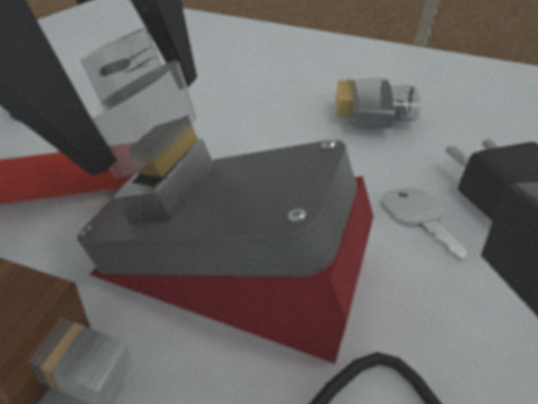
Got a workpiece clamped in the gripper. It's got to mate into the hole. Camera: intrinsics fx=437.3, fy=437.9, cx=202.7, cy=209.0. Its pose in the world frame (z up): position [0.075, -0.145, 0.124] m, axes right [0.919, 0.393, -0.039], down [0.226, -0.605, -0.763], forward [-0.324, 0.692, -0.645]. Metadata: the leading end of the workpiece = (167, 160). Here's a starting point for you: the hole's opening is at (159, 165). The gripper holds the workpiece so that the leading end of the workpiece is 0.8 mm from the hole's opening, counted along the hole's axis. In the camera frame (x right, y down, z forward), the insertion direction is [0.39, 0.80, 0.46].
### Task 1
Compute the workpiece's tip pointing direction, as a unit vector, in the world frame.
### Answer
[0.37, -0.05, -0.93]
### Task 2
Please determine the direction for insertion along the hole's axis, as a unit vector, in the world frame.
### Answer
[0.39, -0.01, -0.92]
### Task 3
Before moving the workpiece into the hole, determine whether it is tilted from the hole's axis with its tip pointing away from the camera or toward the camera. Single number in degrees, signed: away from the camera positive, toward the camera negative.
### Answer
-1
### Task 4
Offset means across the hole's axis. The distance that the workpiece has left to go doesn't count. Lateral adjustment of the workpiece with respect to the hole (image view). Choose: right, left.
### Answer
Left
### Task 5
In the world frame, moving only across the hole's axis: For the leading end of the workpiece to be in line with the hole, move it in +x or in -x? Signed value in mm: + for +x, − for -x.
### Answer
-2.8
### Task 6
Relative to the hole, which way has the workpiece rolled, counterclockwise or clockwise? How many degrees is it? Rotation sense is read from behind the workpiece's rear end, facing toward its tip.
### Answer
0°
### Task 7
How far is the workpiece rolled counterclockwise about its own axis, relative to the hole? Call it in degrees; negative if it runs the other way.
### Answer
0
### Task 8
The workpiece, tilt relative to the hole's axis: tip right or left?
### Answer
left
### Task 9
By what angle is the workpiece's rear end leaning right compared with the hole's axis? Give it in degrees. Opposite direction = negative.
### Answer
3
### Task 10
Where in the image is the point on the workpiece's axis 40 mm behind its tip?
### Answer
(115, 45)
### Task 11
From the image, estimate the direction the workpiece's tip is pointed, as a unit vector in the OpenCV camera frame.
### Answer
[0.35, 0.82, 0.44]
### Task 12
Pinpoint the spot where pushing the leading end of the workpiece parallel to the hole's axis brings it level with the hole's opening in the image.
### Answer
(168, 162)
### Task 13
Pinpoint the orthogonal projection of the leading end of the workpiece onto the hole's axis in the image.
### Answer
(158, 163)
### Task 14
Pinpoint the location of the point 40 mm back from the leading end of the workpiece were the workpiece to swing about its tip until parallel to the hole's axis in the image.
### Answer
(110, 47)
